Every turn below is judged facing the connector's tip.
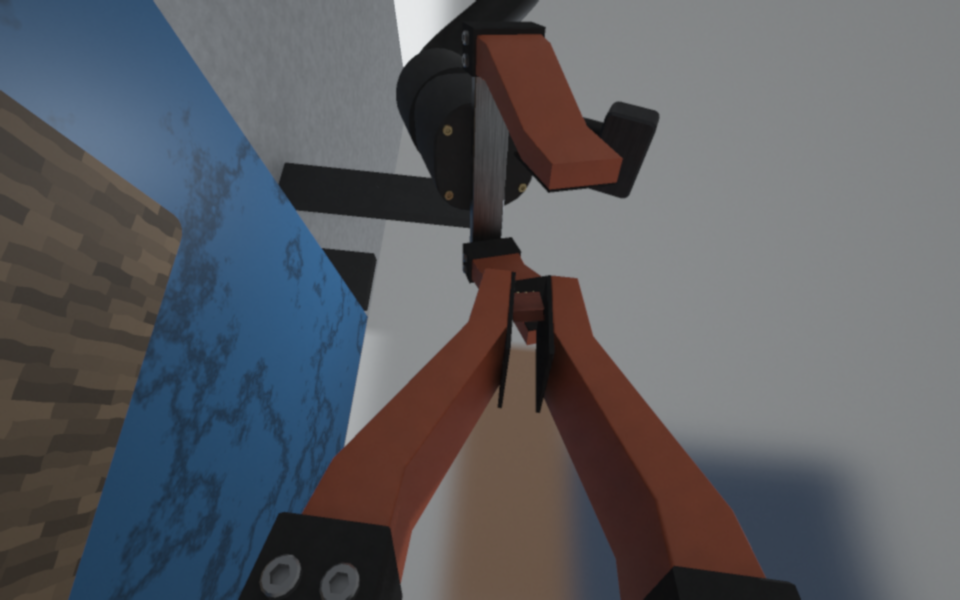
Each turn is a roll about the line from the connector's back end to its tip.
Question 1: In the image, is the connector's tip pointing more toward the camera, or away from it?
away
